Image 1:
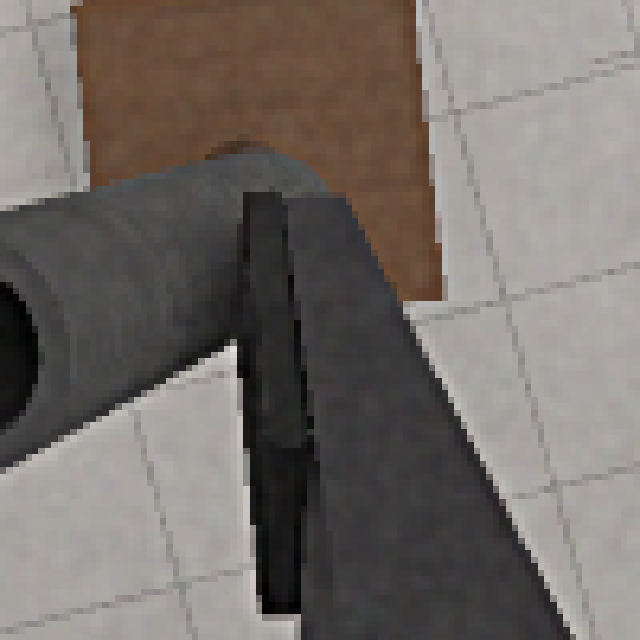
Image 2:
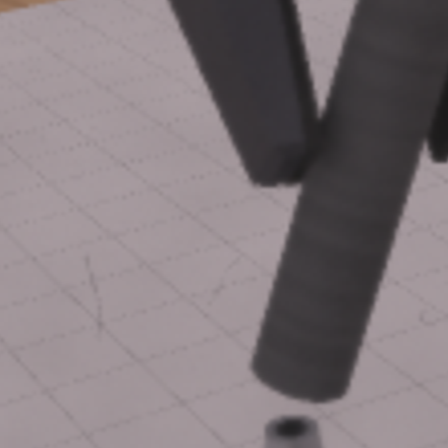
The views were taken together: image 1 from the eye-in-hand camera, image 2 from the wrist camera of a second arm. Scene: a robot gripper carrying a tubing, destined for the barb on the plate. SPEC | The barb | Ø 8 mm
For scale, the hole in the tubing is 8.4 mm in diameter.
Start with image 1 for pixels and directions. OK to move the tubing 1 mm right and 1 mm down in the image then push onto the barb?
Not yet. Tilt the tubing's back end 18.8° right, pivoting on its leading end. Then make that move, and guide it straight on.
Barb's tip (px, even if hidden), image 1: (270, 229)
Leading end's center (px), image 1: (262, 232)
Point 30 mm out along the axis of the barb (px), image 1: (312, 295)
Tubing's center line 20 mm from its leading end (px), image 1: (177, 265)
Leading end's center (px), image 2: (298, 378)
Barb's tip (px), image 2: (291, 428)
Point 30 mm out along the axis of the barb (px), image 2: (273, 185)
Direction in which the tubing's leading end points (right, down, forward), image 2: [-0.31, 0.88, 0.37]
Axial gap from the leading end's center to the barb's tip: 7 mm
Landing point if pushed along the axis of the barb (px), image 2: (302, 429)
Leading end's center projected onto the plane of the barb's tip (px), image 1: (255, 220)
